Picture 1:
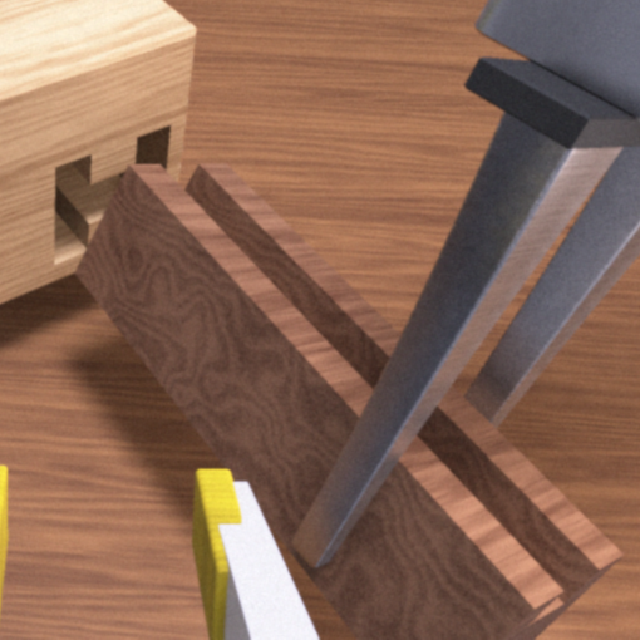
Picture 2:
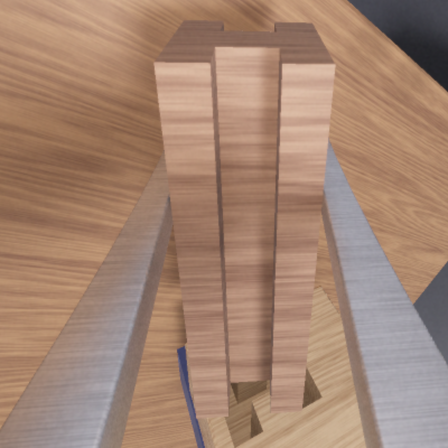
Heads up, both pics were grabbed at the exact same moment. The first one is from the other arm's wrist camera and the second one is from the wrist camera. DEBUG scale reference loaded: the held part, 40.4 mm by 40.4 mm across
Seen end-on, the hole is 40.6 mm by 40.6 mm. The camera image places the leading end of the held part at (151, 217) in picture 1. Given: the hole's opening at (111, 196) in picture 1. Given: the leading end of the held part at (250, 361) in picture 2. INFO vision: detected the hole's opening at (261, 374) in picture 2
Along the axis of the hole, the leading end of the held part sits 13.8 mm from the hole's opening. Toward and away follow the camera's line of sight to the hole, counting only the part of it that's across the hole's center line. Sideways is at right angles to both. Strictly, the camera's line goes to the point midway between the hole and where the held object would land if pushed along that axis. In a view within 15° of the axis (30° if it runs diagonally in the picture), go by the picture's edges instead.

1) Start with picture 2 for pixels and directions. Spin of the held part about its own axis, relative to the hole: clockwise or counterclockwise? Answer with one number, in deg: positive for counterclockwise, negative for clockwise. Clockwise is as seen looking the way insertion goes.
-23
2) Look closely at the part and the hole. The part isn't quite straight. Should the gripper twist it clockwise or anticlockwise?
anticlockwise
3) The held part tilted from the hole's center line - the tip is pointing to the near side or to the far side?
Near side
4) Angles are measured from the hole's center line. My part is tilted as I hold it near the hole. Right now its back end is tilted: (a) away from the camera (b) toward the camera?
a
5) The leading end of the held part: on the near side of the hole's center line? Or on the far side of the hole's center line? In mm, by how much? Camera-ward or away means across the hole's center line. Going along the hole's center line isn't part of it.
2 mm to the near side
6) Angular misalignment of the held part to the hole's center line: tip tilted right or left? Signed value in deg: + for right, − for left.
1
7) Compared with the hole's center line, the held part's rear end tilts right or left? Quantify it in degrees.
1 degree left
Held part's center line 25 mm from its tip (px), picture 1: (199, 272)
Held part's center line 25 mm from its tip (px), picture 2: (250, 323)
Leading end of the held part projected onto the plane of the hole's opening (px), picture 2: (249, 379)
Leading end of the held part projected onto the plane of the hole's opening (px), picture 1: (126, 190)
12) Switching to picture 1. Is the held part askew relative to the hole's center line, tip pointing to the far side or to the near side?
Near side
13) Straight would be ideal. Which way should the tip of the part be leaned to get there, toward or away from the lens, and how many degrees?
Away from the lens, 2°
